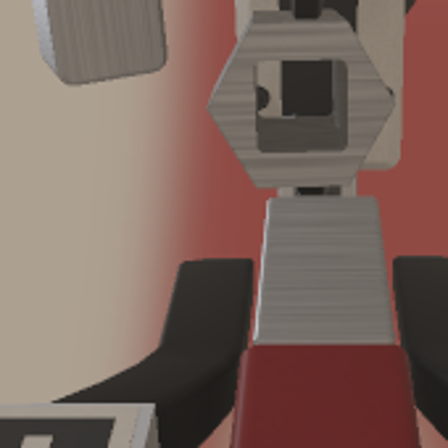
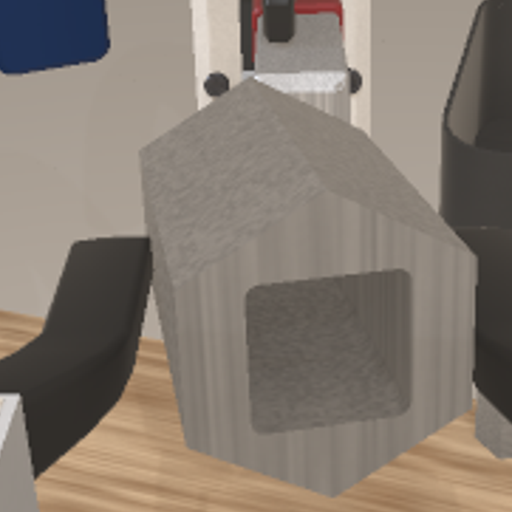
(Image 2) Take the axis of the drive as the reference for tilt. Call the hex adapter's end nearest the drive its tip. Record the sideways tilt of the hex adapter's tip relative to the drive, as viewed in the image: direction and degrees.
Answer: Left, 11°

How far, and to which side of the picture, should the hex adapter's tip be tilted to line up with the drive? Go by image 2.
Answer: 11° to the right

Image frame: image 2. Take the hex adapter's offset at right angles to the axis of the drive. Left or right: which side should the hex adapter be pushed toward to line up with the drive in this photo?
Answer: right

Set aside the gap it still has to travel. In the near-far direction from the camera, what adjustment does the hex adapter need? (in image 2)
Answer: Move it farther from the camera.

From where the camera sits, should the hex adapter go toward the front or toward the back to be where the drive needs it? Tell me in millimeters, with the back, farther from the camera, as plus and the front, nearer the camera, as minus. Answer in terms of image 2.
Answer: +2.7 mm

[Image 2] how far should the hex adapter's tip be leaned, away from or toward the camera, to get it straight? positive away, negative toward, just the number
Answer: -3°

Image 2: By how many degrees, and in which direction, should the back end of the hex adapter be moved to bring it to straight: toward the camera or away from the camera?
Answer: 3°, away from the camera
